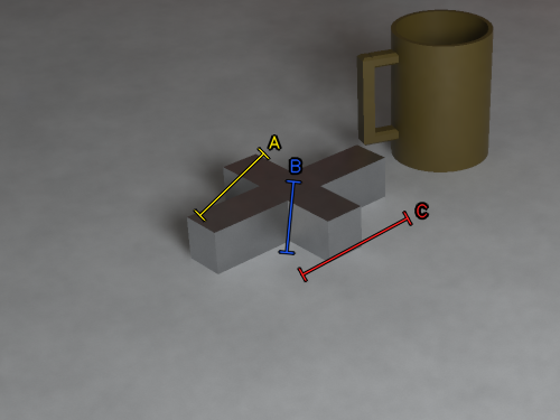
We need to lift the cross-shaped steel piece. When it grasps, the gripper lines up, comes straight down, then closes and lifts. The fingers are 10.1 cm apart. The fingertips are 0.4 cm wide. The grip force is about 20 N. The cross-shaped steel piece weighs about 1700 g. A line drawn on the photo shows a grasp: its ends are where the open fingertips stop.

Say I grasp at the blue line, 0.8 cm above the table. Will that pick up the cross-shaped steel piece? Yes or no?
Yes
